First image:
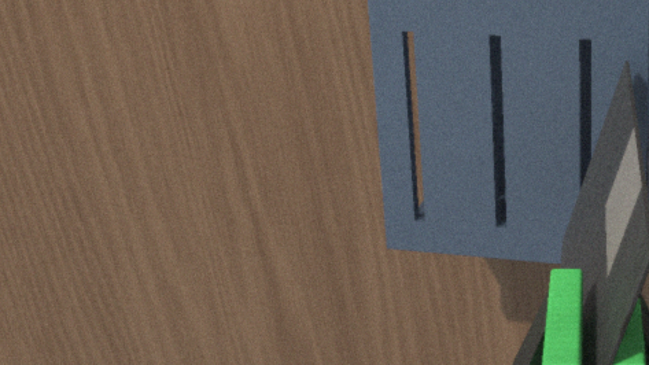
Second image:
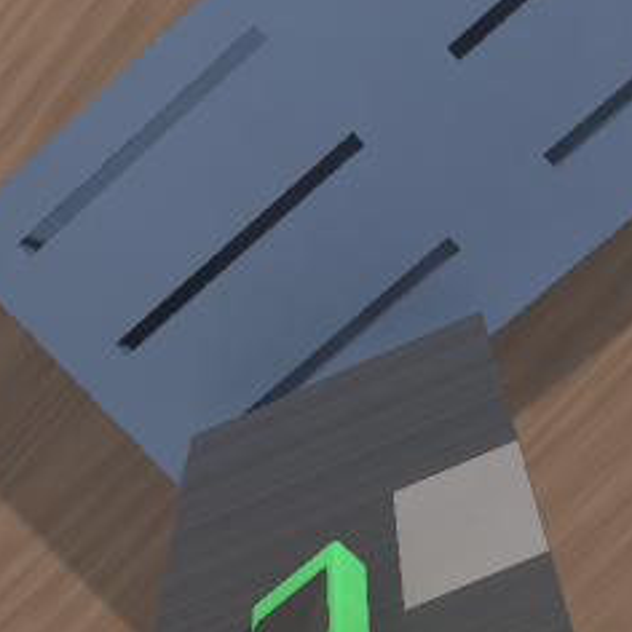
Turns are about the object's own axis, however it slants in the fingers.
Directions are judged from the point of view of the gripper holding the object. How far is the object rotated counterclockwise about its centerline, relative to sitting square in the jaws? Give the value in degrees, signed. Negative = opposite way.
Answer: -18
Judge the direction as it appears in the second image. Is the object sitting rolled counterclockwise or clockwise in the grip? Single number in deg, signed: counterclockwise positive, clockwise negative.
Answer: -18
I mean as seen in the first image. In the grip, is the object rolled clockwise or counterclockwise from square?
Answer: clockwise
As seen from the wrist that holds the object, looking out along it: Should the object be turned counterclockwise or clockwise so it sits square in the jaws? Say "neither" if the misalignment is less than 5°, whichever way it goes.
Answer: counterclockwise
